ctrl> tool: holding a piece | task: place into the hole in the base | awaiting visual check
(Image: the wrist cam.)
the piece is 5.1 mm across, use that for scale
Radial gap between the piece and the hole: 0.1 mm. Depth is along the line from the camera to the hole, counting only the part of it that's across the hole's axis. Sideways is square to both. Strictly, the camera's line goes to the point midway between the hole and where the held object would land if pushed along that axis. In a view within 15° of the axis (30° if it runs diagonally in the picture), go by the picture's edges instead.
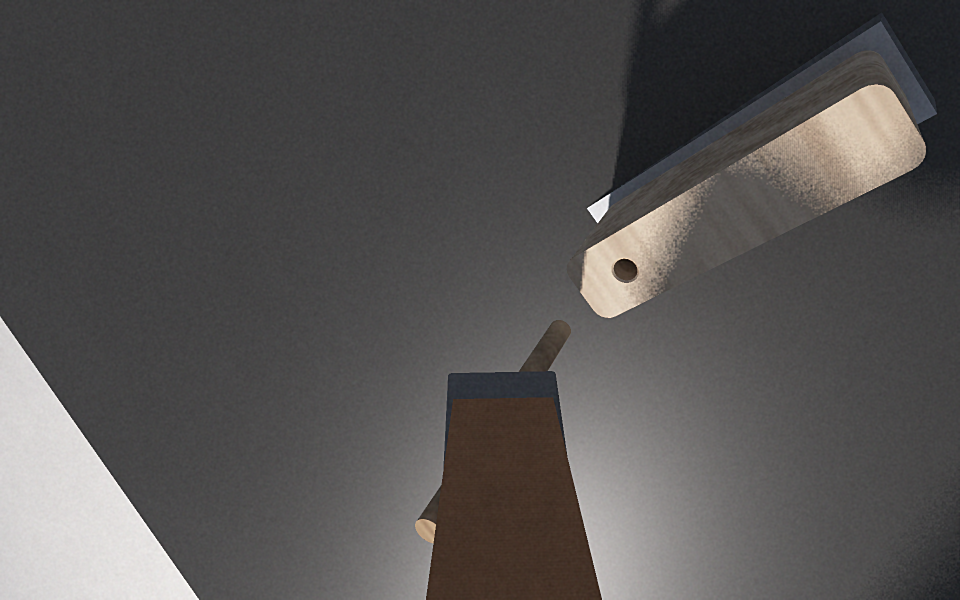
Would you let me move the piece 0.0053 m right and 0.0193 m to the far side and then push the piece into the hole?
Not yet. That move goes the wrong way. Move the piece 0.0053 m right and 0.0193 m to the near side. Then guide it straight in.
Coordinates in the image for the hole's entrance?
[625, 270]
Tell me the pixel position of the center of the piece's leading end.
[560, 329]
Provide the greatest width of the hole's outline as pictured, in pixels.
24
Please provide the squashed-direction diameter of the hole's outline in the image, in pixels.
21
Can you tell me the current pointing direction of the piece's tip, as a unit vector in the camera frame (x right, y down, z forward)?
[0.42, -0.46, 0.78]
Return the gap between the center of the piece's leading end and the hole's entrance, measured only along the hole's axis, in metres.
0.0048
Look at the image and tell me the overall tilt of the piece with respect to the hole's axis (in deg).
0
